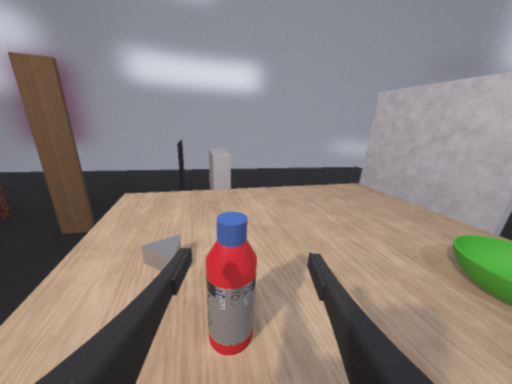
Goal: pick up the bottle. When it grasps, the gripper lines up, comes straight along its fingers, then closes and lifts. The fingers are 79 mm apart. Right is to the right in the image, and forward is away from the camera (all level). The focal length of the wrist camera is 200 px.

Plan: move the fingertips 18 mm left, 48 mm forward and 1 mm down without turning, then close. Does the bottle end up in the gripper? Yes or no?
Yes

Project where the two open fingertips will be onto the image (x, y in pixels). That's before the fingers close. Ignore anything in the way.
(188, 221) and (275, 225)
